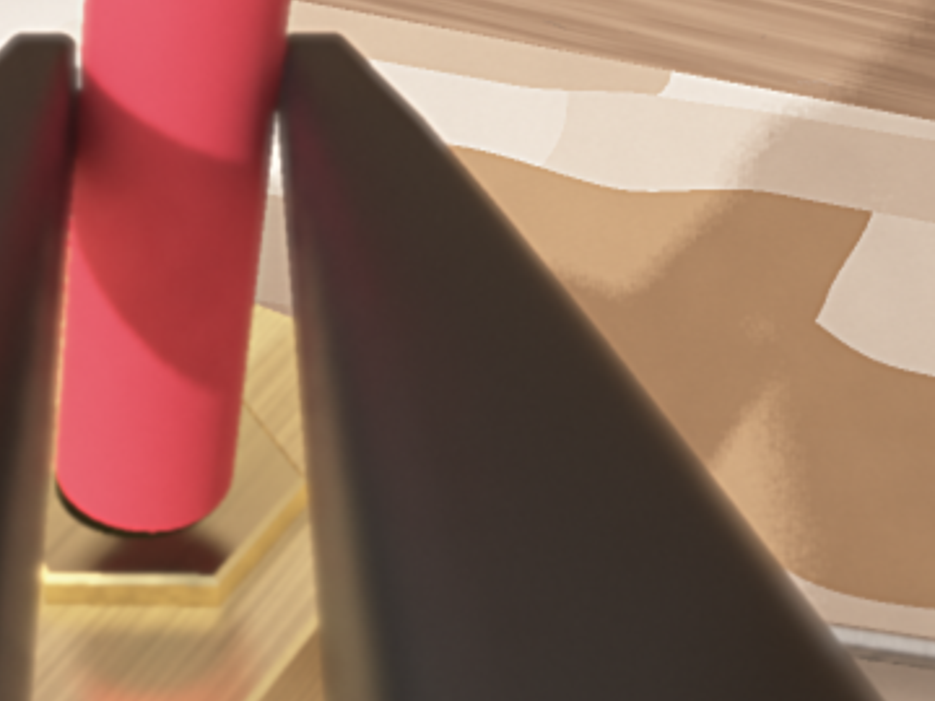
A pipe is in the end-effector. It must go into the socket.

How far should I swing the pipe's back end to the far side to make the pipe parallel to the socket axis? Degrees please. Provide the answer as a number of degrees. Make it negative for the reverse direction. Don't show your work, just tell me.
1
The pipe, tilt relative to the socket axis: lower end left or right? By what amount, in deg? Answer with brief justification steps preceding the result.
Lower end at (145, 465)
30 mm back along its center line: (180, 68)
If it were straight, that would be at (112, 66)
The difference has a component of 67.7 px right
At about 17.87 px/mm, that's 67.7 / 17.87 = 3.8 mm
Its back end leans asin(3.8 / 30) = 7° that way, so its lower end points left
So: left, 7°
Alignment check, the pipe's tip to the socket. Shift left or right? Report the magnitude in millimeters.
left, 0.2 mm
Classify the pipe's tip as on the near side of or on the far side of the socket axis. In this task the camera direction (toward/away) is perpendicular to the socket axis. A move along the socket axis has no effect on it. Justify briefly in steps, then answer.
Lower end at (145, 465), socket at (143, 474)
Gap along the axis ≈ 5.2 mm
Pushed straight in, it lands at (149, 526)
Its miss has a component of 52.1 px to the near side
Scale that way ≈ 10.71 px/mm
Offset = 52.1 / 10.71 = 4.9 mm
So: near side
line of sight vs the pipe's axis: 47°
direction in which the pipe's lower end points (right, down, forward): [-0.07, 0.84, 0.53]
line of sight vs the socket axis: 47°
